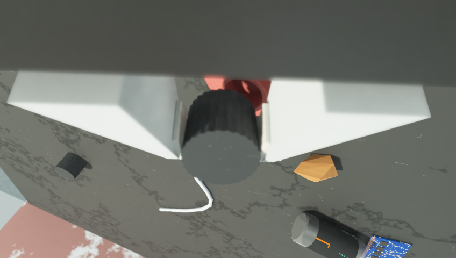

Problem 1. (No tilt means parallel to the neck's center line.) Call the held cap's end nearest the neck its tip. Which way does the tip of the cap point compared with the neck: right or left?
Left

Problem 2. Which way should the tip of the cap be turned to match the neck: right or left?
Right

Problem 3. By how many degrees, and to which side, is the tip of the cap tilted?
15° to the left

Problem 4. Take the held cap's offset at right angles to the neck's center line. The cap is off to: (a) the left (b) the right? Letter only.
a

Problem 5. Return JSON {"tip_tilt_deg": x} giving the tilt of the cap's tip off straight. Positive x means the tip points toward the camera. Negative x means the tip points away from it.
{"tip_tilt_deg": -13}

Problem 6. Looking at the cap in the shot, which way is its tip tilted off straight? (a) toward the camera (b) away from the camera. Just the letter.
b
